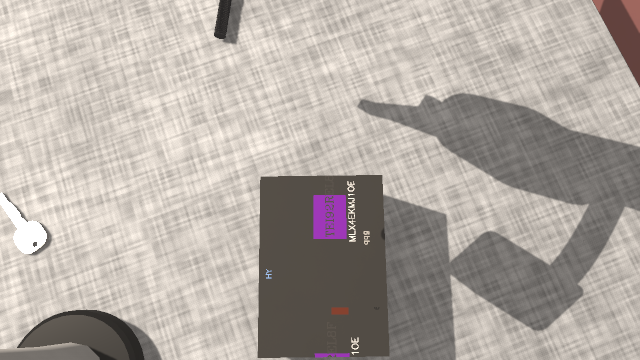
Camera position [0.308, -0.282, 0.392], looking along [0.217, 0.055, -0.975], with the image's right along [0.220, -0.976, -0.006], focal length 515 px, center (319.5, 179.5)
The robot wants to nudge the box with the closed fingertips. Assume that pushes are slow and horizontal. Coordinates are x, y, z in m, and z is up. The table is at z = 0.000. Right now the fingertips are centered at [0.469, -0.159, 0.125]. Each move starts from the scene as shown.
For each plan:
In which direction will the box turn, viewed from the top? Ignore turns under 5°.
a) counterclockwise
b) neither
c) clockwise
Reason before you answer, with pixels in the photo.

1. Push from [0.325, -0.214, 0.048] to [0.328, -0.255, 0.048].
Center of mass: [322, 265]
Path: [229, 248] to [289, 257]
Looking along the push, its line passes 0.001 m left of the center of mass.
That leaves almost no lever to turn it.
Answer: b

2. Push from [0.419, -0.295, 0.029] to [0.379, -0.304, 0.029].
Center of mass: [322, 265]
Path: [373, 150] to [375, 205]
Looking along the push, its line passes 0.038 m left of the center of mass.
Pushing on the left turns it clockwise.
Answer: c

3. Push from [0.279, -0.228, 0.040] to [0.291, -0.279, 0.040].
Center of mass: [322, 265]
Path: [234, 323] to [313, 322]
Looking along the push, its line passes 0.038 m right of the center of mass.
Pushing on the right turns it counterclockwise.
Answer: a

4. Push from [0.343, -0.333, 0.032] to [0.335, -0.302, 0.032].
Center of mass: [322, 265]
Path: [405, 264] to [360, 264]
The line of the push goes through the center of mass.
That leaves almost no lever to turn it.
Answer: b
